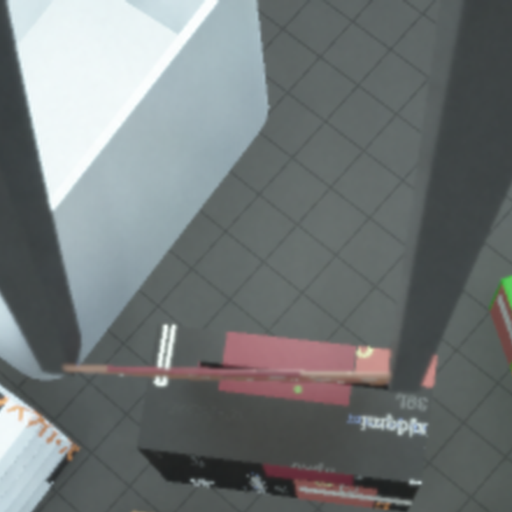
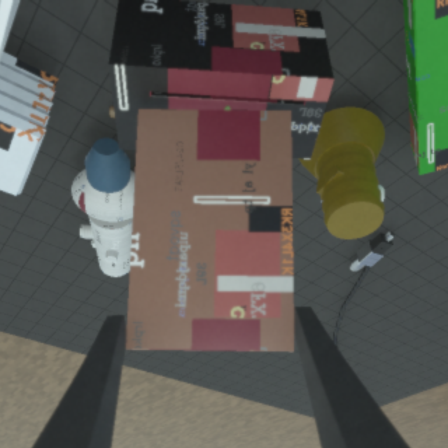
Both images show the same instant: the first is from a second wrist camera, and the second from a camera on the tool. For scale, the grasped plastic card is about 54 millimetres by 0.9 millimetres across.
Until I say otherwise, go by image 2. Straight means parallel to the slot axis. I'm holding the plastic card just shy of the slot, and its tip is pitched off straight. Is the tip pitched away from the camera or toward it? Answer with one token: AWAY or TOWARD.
TOWARD

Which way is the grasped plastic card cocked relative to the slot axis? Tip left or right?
Right

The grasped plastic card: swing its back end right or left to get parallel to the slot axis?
Right

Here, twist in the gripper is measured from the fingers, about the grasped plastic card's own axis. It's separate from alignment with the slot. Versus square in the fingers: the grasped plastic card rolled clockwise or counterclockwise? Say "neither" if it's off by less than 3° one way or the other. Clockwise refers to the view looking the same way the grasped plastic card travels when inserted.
neither

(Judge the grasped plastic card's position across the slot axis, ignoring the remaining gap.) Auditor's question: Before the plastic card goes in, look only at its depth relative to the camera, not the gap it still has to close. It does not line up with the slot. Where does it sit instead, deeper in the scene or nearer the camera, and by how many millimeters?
Deeper in the scene, 2 mm

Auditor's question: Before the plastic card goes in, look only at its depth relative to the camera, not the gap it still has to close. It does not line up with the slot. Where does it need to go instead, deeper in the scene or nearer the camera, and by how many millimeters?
Nearer the camera, 2 mm

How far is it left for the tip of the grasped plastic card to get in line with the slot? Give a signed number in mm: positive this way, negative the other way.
-5

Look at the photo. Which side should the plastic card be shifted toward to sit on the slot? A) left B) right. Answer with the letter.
B

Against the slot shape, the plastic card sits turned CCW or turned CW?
CCW
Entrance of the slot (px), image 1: [299, 376]
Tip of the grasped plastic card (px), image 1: [280, 379]
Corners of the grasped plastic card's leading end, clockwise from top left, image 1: [184, 375], [378, 380], [377, 384], [184, 379]
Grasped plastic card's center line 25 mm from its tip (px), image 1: [268, 378]
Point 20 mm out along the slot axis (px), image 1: [296, 348]
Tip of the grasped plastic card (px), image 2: [214, 110]
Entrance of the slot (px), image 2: [228, 98]
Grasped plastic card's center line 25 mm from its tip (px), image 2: [213, 175]
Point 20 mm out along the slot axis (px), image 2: [230, 137]
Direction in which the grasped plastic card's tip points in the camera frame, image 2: [0.01, -0.98, 0.19]
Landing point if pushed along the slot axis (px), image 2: [214, 104]
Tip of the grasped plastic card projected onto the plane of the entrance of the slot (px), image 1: [280, 383]

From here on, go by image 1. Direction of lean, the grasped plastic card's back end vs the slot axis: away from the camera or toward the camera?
Toward
